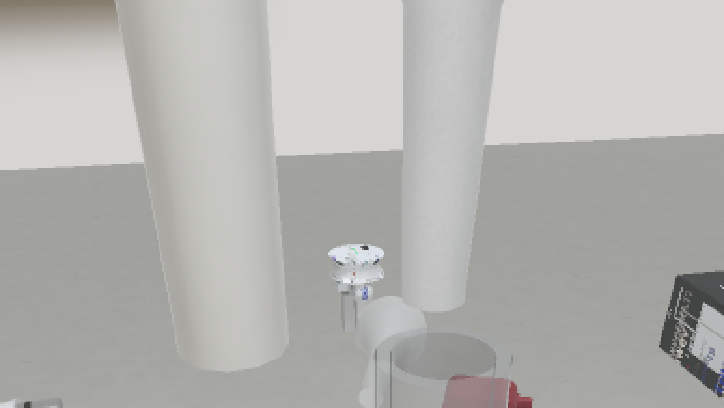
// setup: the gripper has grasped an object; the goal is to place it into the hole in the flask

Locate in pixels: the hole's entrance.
(443, 355)
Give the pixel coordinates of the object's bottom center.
(433, 298)
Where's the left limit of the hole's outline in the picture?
(390, 353)
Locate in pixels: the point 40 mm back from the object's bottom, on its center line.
(448, 58)
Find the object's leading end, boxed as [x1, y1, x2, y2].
[402, 286, 464, 311]
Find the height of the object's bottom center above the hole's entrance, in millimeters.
11.5 mm
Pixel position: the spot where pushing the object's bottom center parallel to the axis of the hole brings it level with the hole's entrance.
(430, 353)
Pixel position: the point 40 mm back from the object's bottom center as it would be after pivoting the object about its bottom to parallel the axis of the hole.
(444, 57)
